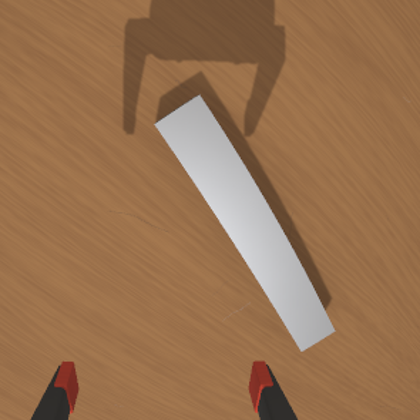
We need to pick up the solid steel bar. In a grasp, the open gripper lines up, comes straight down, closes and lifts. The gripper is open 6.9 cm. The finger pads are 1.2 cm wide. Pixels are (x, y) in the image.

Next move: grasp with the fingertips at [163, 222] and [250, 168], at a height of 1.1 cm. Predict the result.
It swings in the fingers, since they grip too far from its center of mass.
